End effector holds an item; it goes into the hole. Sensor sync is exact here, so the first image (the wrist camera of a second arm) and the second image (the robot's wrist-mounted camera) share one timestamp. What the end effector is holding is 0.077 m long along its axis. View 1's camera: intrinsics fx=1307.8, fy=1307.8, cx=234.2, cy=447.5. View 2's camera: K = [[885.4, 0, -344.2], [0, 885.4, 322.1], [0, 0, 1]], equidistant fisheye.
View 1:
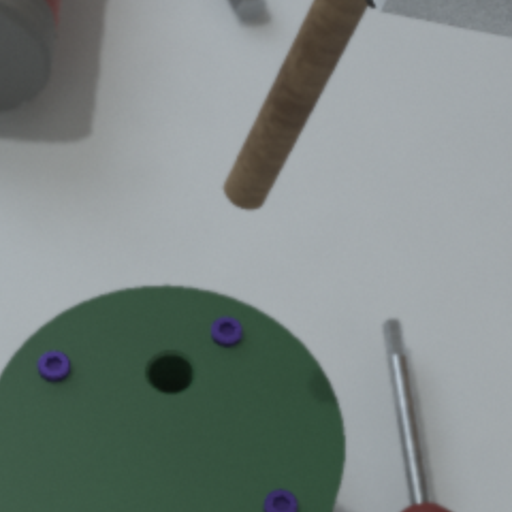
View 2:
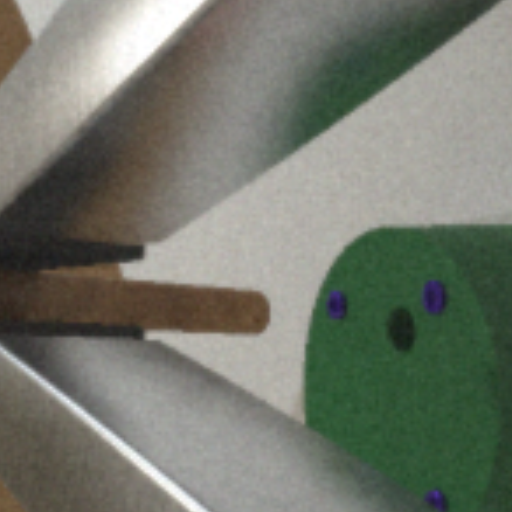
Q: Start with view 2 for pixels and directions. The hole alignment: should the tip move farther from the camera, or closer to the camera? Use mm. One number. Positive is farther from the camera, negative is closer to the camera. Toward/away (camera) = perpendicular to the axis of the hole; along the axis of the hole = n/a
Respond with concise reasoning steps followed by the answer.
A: View 2: tip at (258, 313), hole at (400, 330)
View 1: tip at (241, 198), hole at (171, 372)
Let g be the gap along the axis, d the offset away from view 2's camera, and s the offset downward in view 2
s ≈ -4.6 mm
In view 2 it looks 23.1 mm out along the axis: 0.76 g + 0.65 d + 0.01 s = 23.1
In view 1 it looks 10.3 mm across the axis (right is positive): -0.96 d + 0.27 s = 10.3
Solving: g = 40.7 mm, d = -12.0 mm
Answer: 12.0
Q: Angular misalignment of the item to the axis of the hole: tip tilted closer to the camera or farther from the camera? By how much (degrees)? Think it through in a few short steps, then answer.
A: If it were straight, the item would be seen about 59° from end-on
It's seen about 39° from end-on
Its back end leans 59 - 39 = 20° closer to the camera, so its tip points farther from the camera
Answer: 20 degrees farther
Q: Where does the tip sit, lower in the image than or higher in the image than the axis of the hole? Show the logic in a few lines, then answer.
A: Tip at (258, 313), hole at (400, 330)
Gap along the axis ≈ 40.5 mm
Pushed straight in, it lands at (438, 301)
Its miss has a component of 26.2 px up in the image
Scale that way ≈ 5.73 px/mm
Offset = 26.2 / 5.73 = 4.6 mm
Answer: Higher
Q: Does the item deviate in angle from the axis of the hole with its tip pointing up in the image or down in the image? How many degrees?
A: 4 degrees down
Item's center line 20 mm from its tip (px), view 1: (291, 99)
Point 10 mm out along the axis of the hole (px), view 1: (171, 342)
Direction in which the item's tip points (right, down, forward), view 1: [-0.35, 0.56, 0.75]
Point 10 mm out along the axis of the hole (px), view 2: (361, 334)
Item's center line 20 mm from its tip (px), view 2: (172, 307)
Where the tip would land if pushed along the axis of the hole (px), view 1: (228, 337)
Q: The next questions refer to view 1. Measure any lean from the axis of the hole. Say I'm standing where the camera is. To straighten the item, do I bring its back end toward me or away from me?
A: Toward
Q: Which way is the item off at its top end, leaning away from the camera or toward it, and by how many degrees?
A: Away from the camera, 10°
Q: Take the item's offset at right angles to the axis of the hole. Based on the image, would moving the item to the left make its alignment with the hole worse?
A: No
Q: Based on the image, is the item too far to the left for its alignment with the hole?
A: No
